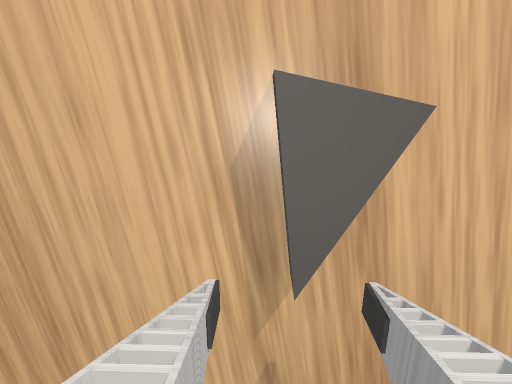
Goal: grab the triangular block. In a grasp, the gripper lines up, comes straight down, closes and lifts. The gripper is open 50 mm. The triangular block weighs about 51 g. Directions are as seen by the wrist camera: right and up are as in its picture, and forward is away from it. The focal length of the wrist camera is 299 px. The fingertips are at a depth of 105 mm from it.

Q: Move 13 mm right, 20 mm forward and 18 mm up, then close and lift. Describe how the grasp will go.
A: It's held firmly, and lifts cleanly.
